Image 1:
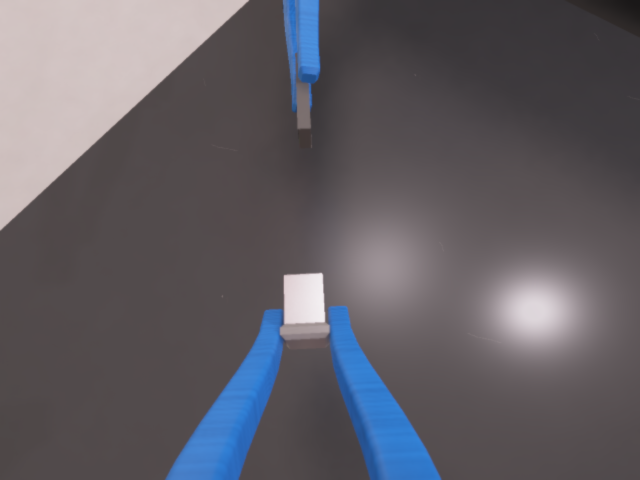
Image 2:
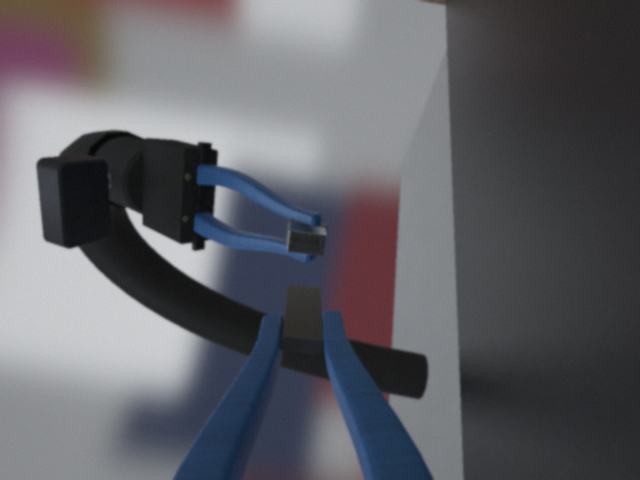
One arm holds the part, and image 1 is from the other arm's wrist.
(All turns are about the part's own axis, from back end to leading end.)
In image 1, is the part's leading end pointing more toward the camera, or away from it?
Toward

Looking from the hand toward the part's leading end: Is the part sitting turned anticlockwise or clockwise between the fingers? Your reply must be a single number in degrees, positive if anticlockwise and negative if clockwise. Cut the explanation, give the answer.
-12

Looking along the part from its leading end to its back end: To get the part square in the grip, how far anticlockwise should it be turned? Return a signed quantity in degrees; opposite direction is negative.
-12
